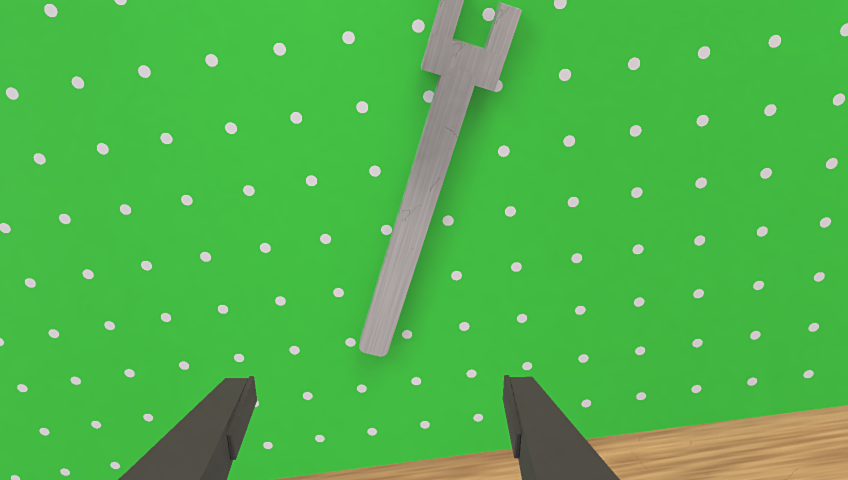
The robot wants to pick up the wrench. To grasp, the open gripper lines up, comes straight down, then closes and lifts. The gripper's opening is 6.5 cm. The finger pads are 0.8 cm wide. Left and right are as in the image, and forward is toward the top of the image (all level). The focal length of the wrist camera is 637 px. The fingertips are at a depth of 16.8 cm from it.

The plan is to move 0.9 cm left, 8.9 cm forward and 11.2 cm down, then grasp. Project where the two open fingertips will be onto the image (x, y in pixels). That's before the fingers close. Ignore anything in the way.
(275, 0) and (452, 0)

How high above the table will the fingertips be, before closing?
0.3 cm

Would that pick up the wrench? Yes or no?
No

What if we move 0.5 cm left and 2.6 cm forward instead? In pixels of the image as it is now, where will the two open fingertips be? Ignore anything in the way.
(222, 302) and (486, 301)

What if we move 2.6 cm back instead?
(265, 463) and (498, 461)

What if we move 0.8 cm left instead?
(226, 388) and (473, 386)

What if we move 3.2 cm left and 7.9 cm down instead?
(218, 257) and (391, 257)
